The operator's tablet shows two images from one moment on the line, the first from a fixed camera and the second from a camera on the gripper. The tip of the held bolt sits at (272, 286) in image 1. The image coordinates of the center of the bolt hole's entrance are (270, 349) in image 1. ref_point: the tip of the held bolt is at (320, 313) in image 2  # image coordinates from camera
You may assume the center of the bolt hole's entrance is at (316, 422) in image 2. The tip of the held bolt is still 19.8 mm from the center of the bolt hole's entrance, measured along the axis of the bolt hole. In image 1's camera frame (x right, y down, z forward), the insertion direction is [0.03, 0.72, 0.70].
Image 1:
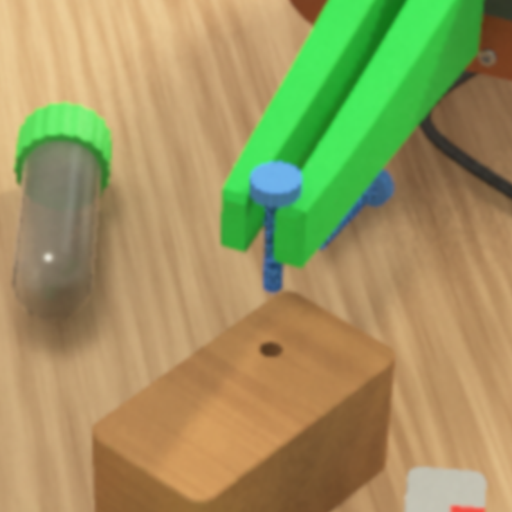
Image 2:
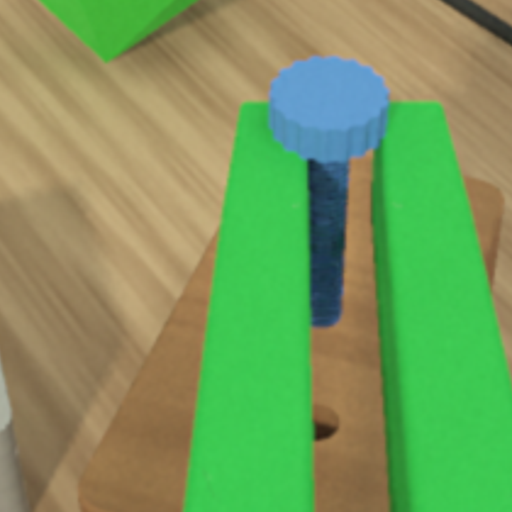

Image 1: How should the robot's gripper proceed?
It's lined up and straight, so slide it straight in.
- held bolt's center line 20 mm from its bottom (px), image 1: (274, 220)
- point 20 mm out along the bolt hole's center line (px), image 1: (273, 286)
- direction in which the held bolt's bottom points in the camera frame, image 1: [0.03, 0.72, 0.69]
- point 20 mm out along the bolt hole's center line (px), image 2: (319, 311)
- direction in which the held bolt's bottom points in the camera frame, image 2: [-0.01, 0.75, 0.66]
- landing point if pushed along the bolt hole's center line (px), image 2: (317, 423)
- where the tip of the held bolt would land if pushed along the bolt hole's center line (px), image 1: (270, 348)
